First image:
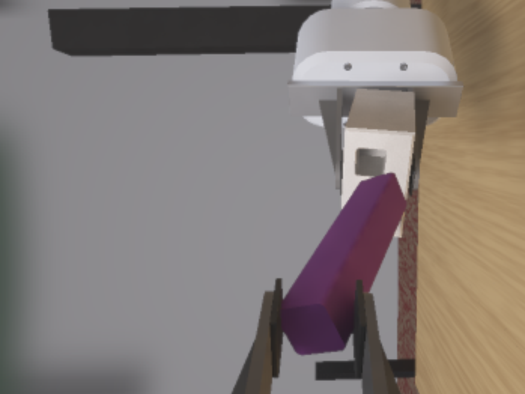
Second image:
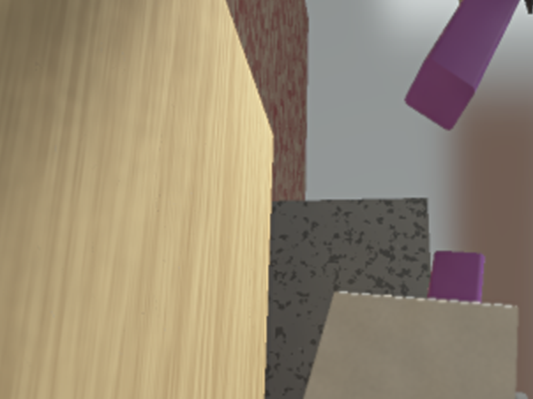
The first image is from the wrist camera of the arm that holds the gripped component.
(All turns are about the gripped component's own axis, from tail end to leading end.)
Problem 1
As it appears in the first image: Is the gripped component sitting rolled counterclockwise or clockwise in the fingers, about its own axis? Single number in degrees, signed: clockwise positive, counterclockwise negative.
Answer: -27
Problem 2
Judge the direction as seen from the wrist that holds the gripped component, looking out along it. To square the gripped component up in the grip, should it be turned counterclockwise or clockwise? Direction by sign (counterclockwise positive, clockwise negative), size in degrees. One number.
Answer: -27
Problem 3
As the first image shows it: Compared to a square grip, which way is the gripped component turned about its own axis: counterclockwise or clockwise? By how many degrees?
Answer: 27° counterclockwise
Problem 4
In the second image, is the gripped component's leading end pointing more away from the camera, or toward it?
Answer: toward
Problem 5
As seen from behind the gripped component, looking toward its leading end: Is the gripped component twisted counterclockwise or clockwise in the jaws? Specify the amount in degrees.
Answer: 27° counterclockwise
